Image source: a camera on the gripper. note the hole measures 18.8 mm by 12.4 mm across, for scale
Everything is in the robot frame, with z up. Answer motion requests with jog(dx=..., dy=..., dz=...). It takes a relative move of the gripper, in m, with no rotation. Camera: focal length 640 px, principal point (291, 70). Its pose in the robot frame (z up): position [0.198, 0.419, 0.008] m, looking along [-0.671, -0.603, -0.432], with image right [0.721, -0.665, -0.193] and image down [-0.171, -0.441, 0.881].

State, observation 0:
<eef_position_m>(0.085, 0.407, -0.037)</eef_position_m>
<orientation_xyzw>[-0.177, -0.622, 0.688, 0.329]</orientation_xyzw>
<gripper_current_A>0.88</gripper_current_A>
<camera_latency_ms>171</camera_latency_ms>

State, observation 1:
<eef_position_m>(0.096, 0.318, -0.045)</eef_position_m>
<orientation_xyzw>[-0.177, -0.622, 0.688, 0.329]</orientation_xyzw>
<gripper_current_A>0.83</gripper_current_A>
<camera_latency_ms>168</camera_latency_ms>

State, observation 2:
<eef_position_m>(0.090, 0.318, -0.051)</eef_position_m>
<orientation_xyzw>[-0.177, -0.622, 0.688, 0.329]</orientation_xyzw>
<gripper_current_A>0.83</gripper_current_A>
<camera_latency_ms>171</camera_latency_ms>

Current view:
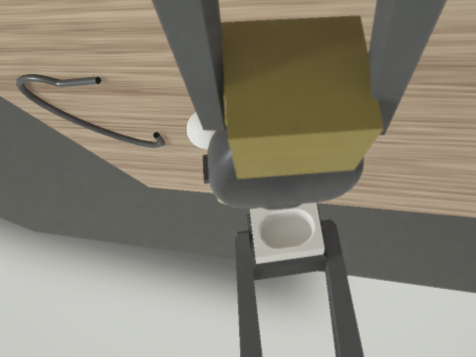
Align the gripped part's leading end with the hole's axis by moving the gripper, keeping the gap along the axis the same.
jog(dx=0.002, dy=-0.002, dz=0.001)
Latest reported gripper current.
0.83 A
